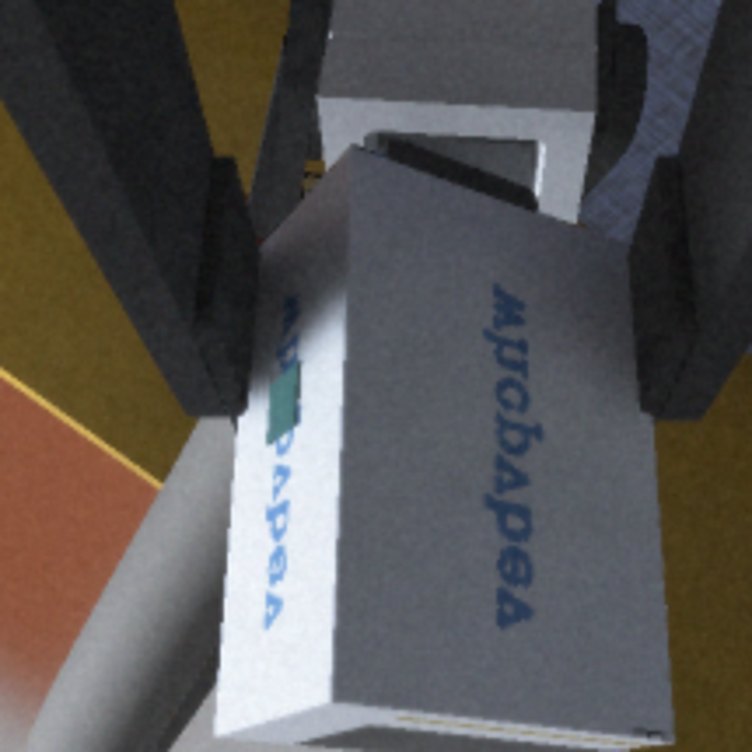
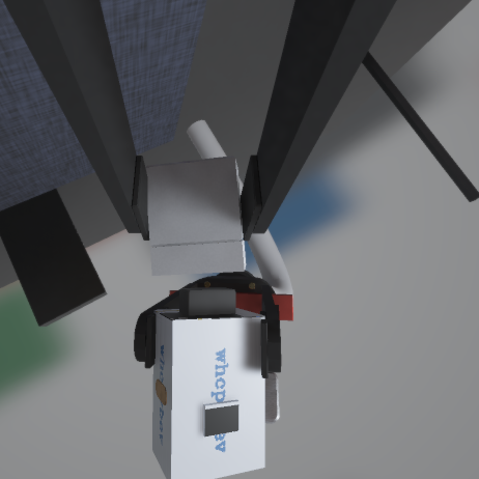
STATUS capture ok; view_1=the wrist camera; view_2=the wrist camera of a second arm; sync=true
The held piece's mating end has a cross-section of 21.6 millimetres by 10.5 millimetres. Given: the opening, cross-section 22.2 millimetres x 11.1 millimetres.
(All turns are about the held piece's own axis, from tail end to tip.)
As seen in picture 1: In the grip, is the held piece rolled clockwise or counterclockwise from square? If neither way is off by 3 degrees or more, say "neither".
clockwise
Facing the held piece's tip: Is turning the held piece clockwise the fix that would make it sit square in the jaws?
yes
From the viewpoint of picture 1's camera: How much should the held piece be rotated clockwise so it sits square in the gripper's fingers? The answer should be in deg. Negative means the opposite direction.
-32
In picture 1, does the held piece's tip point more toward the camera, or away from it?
away
